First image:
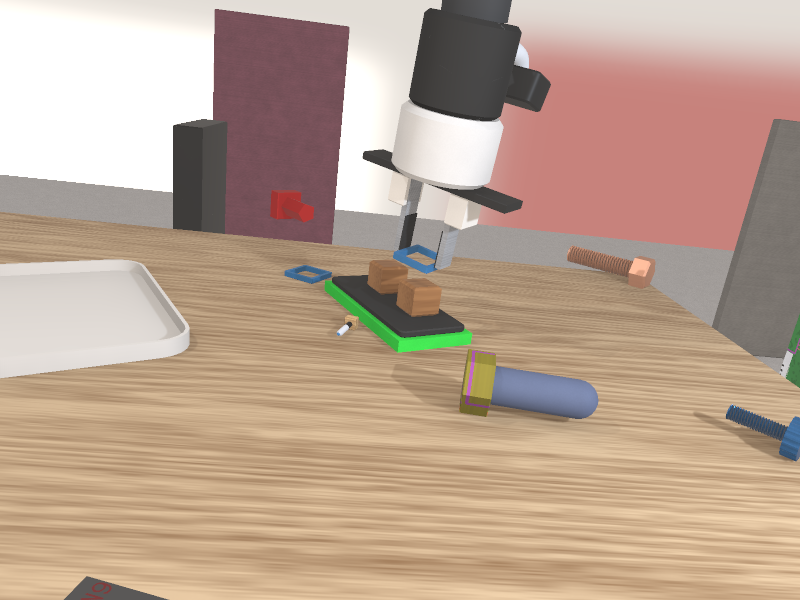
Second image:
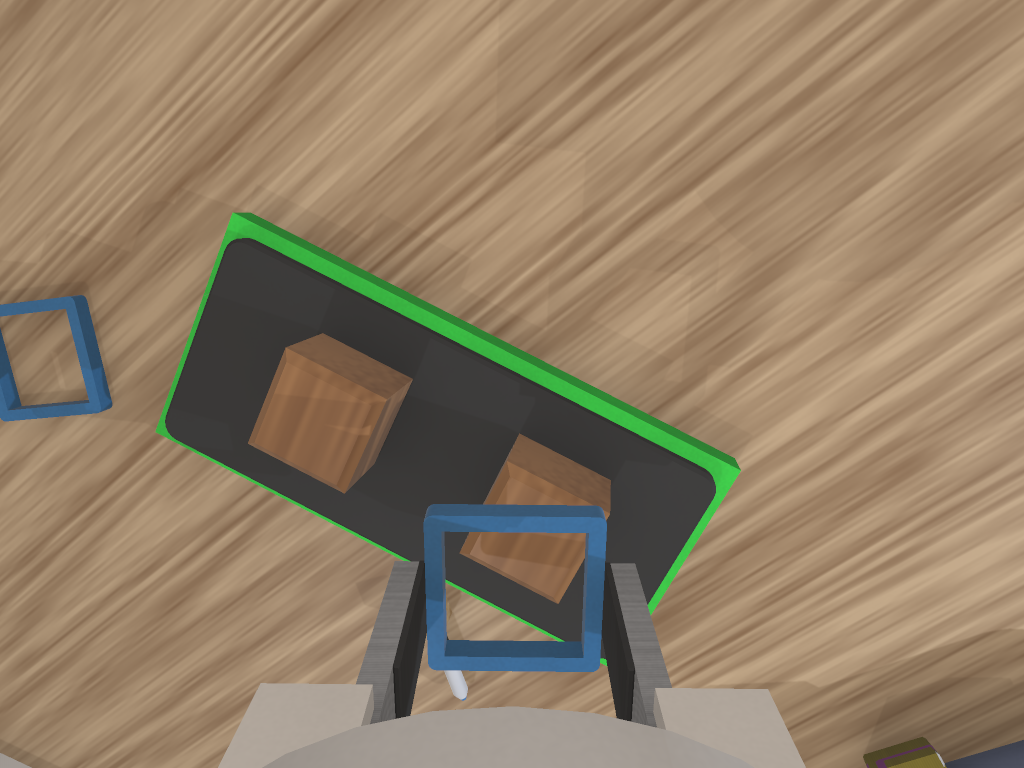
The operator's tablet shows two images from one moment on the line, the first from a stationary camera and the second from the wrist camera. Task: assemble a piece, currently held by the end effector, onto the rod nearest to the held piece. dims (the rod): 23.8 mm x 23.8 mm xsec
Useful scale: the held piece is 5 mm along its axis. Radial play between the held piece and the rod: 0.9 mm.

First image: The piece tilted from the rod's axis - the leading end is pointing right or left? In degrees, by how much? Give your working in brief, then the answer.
Leading end at (421,261)
10 mm back along its center line: (423,249)
If it were straight, that would be at (422,248)
The difference has a component of 1.1 px right
At about 1.35 px/mm, that's 1.1 / 1.35 = 0.8 mm
Its rear end leans asin(0.8 / 10) = 5° that way, so its leading end points left
=> left, 5 degrees
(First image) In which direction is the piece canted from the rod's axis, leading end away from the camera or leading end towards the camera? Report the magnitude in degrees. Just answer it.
away, 7 degrees
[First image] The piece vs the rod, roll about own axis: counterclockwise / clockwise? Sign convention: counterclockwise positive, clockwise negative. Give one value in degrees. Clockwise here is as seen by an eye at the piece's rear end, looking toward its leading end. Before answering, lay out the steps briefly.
Across its leading end, its midline runs from (404,253) to (438,269)
Matched to the rod, that would run from (411,252) to (431,270)
So it's rolled about 25° counterclockwise
=> 25
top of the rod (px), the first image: (420,282)
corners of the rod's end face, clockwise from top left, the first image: (403,279), (425,278), (438,286), (415,287)
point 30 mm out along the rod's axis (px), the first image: (425,244)
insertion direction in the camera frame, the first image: [-0.12, 0.94, 0.32]
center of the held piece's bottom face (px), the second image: (514,581)
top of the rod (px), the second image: (531,538)
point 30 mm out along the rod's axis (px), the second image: (511,616)
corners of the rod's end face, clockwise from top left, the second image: (510,476), (596,521), (553,597), (469,554)
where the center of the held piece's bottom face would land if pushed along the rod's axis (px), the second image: (525,542)
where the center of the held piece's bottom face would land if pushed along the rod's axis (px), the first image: (418,282)
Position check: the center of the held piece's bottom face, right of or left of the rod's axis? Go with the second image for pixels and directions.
left
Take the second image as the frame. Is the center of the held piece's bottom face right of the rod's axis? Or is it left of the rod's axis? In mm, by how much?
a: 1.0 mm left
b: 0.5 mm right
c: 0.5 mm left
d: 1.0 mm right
a
